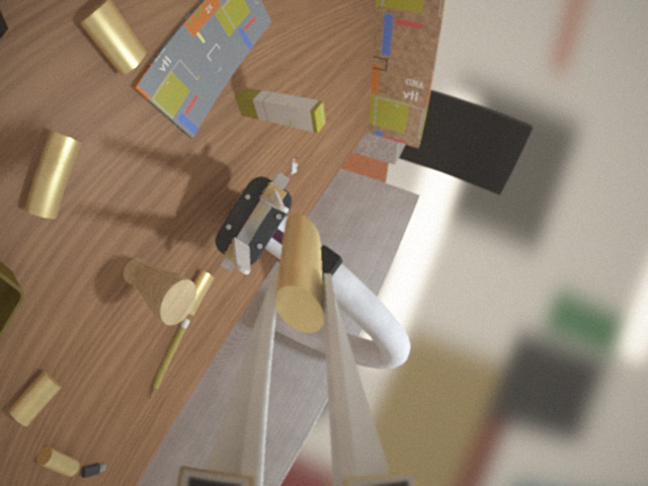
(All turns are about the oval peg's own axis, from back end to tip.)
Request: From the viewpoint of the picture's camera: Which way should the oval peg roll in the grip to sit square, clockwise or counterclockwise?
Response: clockwise
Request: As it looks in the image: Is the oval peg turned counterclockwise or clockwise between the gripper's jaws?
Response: counterclockwise
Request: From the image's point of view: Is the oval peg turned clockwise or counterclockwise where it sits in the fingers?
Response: counterclockwise
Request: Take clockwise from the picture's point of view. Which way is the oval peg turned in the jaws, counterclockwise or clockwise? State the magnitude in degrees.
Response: counterclockwise, 26°
